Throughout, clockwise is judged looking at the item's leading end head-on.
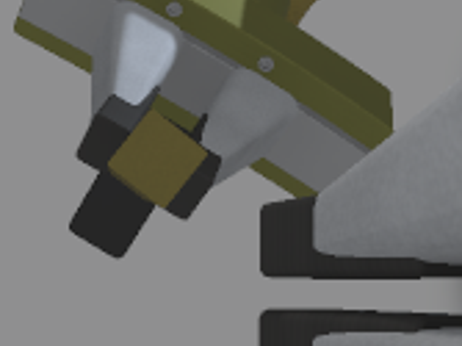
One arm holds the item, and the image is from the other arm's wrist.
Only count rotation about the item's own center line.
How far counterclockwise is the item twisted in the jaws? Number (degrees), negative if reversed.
-8
